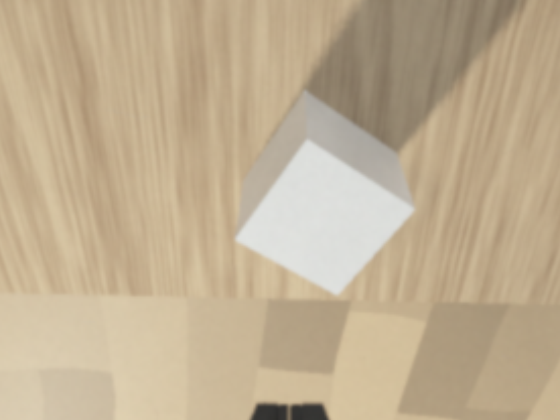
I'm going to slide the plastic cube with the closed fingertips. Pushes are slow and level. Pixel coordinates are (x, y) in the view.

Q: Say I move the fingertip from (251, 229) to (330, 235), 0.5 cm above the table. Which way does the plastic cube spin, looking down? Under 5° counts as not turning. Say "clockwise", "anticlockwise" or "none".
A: anticlockwise

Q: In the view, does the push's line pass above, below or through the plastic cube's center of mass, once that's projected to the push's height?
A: Below it

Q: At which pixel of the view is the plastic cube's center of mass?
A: (321, 193)

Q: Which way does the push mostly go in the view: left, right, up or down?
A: right
